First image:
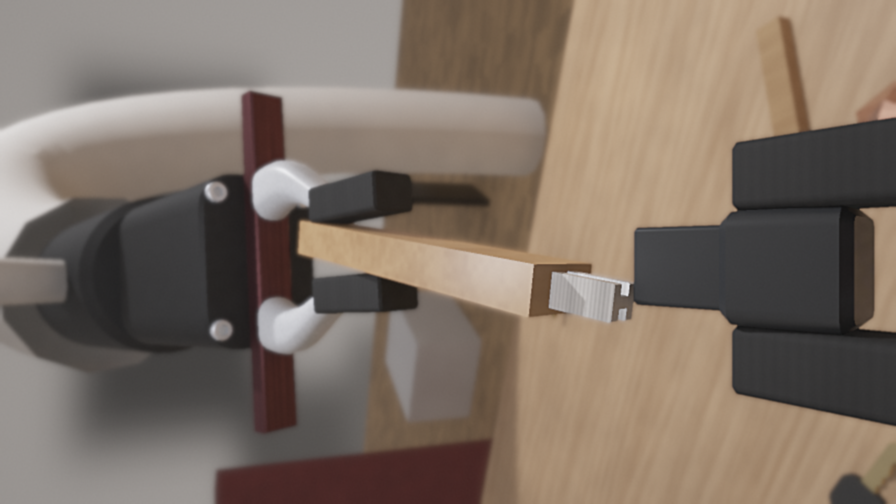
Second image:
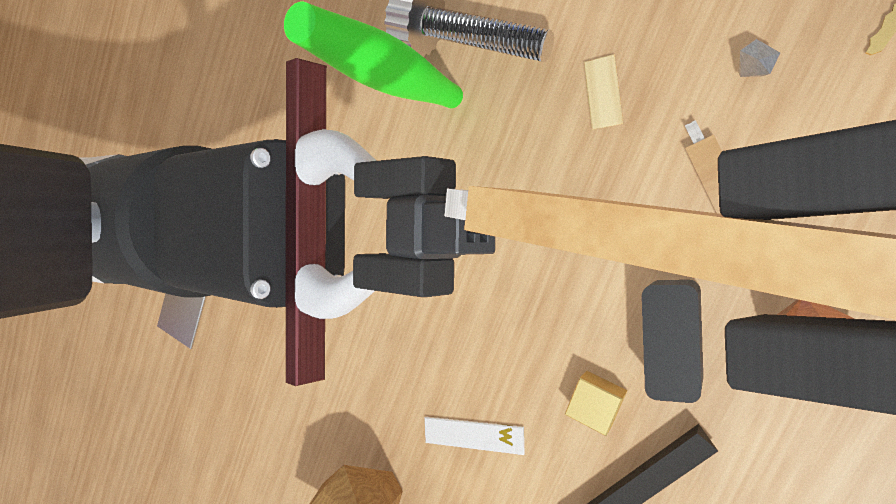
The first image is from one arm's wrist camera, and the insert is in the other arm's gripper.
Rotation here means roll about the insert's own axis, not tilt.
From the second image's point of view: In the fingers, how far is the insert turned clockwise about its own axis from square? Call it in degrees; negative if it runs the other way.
-1

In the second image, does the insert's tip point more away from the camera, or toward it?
Away
